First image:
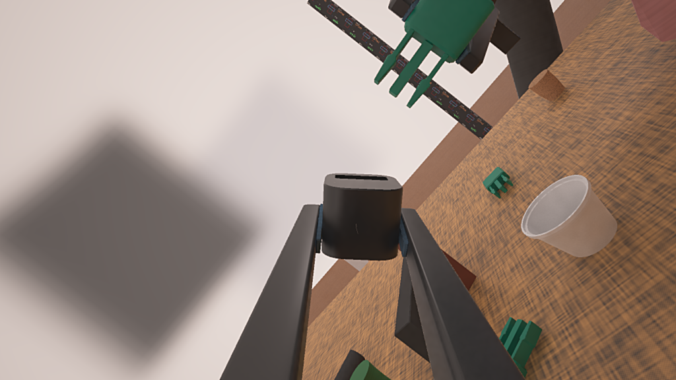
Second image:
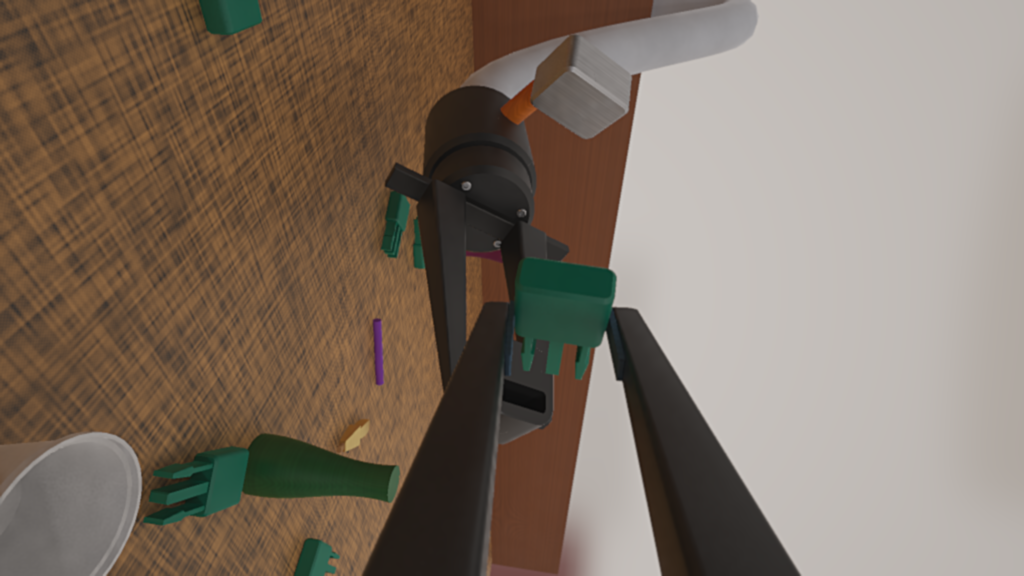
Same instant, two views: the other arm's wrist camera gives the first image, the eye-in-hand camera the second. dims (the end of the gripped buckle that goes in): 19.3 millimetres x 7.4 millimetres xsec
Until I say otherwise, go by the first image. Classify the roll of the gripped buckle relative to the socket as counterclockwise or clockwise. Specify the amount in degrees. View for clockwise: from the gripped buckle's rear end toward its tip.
7° clockwise

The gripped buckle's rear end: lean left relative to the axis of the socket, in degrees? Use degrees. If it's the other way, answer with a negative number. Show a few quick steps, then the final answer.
Tip at (392, 94)
30 mm back along its center line: (441, 25)
If it were straight, that would be at (398, 8)
The difference has a component of 45.4 px right
At about 2.78 px/mm, that's 45.4 / 2.78 = 16.3 mm
Its rear end leans asin(16.3 / 30) = 33° that way, so its tip points left
Final answer: -33

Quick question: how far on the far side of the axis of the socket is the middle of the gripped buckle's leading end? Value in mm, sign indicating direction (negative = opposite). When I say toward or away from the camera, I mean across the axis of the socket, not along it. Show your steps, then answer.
The first image: tip at (392, 94), socket at (361, 177)
The second image: tip at (553, 364), socket at (522, 395)
Let g be the gap along the axis, d the offset away from the first image's camera, and s the offset to the right in the first image
s ≈ 9.9 mm
In the first image it looks 32.2 mm out along the axis: 0.98 g + 0.18 d - 0.01 s = 32.2
In the second image it looks -3.5 mm across the axis (down is positive): 0.7 d - 0.71 s = -3.5
Solving: g = 32.0 mm, d = 5.0 mm
Final answer: 5.0

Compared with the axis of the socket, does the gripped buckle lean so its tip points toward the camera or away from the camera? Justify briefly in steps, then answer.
If it were straight, the gripped buckle would be seen about 93° from end-on
It's seen about 98° from end-on
Its rear end leans 98 - 93 = 5° away from the camera, so its tip points toward the camera
Final answer: Toward

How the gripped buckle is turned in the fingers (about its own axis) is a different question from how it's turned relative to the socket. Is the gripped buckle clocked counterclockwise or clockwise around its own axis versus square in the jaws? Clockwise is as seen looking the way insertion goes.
Clockwise

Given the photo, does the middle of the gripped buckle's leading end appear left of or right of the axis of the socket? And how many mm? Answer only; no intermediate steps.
9.9 mm right

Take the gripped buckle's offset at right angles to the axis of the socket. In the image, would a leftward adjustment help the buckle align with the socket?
Yes

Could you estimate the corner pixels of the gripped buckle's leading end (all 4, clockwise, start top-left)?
(373, 79), (411, 106), (410, 108), (374, 82)

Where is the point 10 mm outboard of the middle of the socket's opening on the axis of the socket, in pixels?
(362, 151)

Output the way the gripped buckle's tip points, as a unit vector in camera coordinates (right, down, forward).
[-0.58, 0.80, 0.15]

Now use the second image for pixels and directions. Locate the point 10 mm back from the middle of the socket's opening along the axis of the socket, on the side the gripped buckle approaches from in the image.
(539, 386)

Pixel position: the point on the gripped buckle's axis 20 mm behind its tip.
(558, 330)

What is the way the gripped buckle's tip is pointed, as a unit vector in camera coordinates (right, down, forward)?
[0.00, 0.56, 0.83]

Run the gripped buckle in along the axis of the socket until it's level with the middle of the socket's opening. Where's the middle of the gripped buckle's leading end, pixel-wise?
(496, 398)

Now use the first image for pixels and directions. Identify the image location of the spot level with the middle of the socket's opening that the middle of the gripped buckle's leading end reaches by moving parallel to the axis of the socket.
(386, 176)
